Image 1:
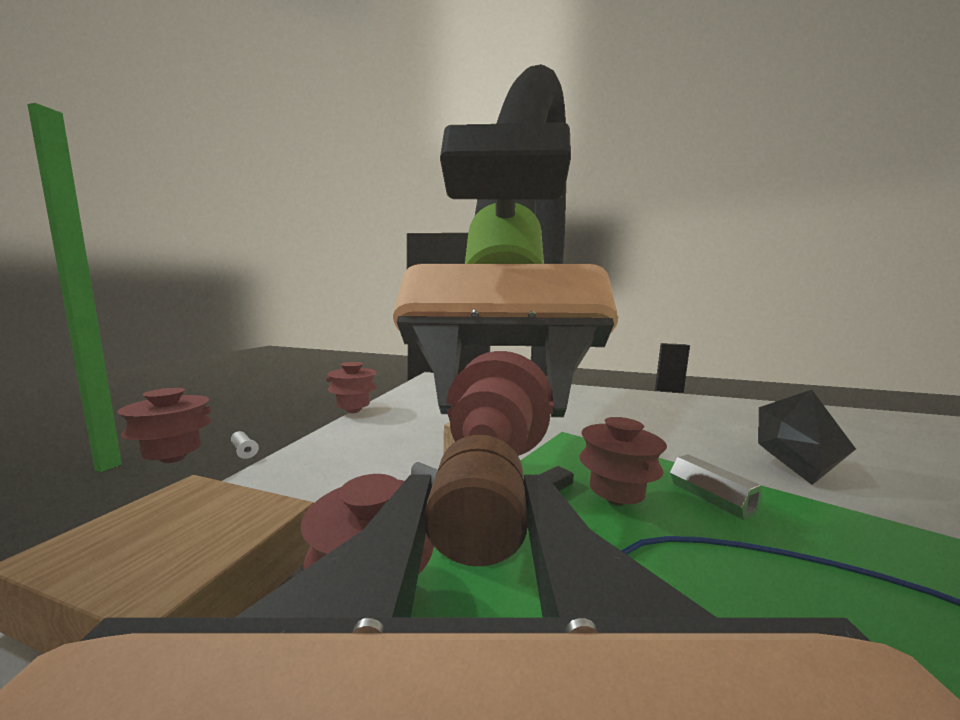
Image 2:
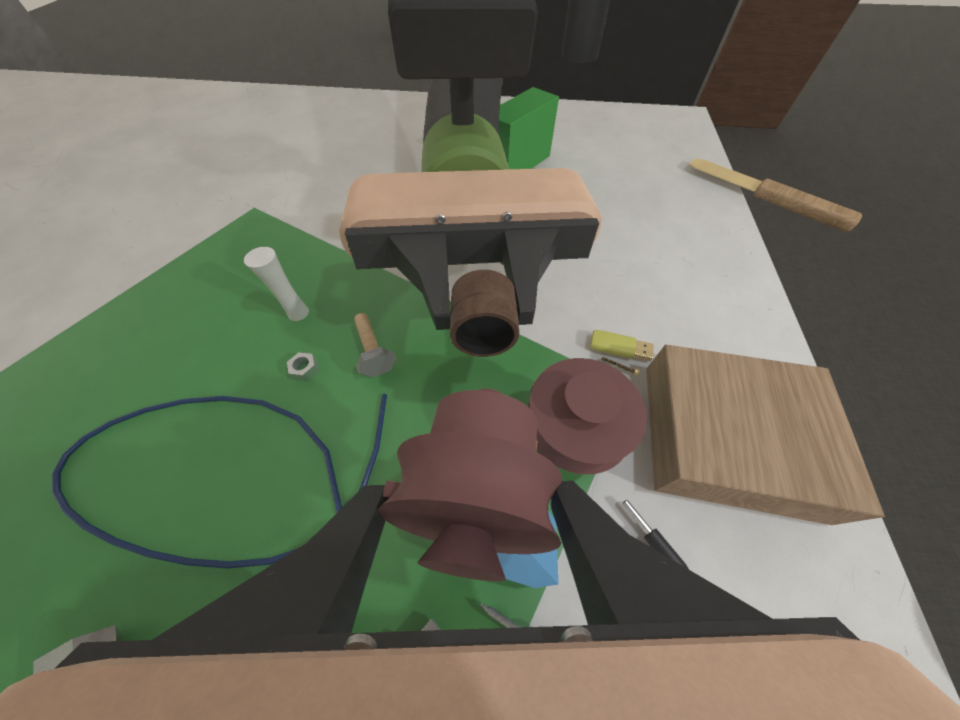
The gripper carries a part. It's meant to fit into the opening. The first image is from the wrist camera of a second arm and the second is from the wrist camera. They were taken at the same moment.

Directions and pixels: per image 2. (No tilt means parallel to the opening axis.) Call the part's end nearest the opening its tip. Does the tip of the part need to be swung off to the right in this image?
No.
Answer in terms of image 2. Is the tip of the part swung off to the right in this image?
Yes.
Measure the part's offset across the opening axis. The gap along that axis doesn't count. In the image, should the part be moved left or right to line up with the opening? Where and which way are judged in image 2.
Left
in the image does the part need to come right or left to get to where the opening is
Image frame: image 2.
left
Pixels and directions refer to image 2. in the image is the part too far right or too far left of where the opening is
too far right
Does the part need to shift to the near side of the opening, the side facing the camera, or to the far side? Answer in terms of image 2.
near
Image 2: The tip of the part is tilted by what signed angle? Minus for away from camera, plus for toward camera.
-2°
